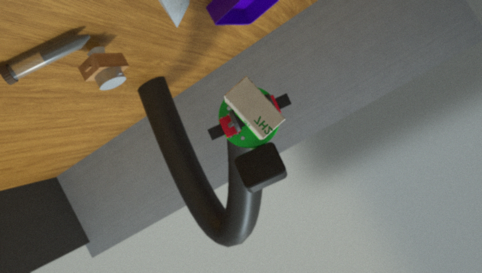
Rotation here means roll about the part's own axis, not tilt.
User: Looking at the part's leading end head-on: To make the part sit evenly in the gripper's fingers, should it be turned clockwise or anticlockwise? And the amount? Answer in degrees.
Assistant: 17° clockwise
